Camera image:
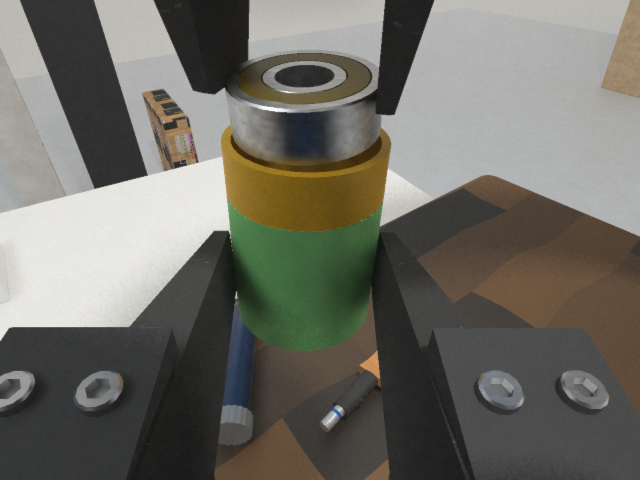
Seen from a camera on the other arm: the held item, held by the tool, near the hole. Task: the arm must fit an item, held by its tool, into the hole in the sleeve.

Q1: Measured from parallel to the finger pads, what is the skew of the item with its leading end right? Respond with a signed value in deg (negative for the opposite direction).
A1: 2
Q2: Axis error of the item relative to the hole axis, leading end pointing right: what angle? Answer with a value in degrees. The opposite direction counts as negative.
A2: 3
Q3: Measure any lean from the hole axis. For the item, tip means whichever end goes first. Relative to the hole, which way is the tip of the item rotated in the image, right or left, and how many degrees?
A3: Right, 3 degrees
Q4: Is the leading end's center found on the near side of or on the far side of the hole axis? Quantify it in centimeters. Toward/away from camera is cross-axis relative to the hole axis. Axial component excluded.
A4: 0.00 cm
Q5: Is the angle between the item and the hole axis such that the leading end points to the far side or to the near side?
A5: far side
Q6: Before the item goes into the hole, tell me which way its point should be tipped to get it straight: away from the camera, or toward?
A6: Toward
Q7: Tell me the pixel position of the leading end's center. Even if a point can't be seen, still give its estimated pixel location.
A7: (306, 126)
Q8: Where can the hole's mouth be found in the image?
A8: (306, 137)
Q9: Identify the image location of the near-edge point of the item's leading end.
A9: (306, 165)
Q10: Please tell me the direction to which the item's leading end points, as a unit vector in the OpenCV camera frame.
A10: [0.02, 0.75, 0.66]
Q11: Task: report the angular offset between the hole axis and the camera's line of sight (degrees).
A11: 67 deg
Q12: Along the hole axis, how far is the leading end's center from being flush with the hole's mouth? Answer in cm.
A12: 0.18 cm
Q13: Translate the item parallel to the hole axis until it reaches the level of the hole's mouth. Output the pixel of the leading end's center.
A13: (306, 137)
